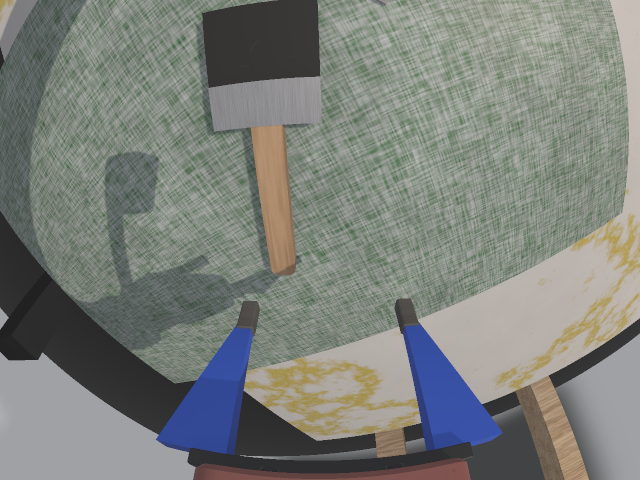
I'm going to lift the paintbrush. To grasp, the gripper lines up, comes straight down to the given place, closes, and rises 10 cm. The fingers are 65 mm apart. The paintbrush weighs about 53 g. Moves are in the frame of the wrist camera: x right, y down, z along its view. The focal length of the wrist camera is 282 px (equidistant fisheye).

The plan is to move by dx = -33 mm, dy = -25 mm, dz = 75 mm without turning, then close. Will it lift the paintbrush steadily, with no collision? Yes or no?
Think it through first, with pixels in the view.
Open fingertips: (236, 248) and (323, 247)
Their height above the table: 3 mm
Way in: clear.
The fingers overlap it by 9 mm from their tips.
Width at the pads: 17 mm
Once gripped, the pads press on it head-on.
Weight: about 53 g
Center of mass: (267, 116), 94 mm horizontally from the middle of where it's gripped
The pads can hold that.
Answer: Yes
